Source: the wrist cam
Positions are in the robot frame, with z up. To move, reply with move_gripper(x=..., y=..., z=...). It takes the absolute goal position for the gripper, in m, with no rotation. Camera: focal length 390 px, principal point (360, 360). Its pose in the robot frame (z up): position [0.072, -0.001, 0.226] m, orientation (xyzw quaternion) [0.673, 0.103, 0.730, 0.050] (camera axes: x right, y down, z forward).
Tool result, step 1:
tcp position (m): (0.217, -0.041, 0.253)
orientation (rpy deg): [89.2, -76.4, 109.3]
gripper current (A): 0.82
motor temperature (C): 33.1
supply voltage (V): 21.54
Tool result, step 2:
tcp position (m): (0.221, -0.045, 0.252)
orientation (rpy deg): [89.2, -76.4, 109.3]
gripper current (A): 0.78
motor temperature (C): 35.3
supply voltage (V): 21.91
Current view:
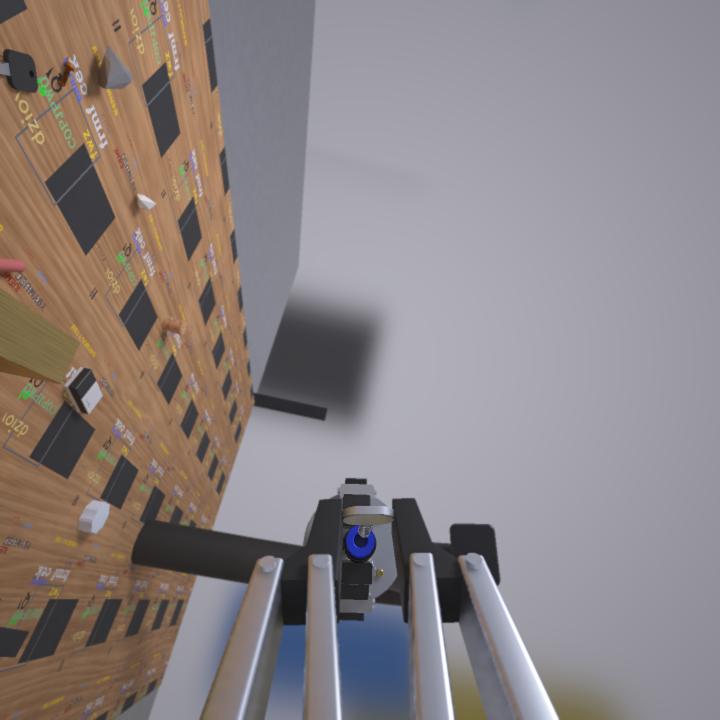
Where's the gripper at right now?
(0.221, -0.045, 0.252)

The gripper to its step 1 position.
move_gripper(x=0.217, y=-0.041, z=0.253)

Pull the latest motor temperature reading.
35.3 C

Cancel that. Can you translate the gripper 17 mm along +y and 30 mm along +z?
move_gripper(x=0.221, y=-0.028, z=0.282)
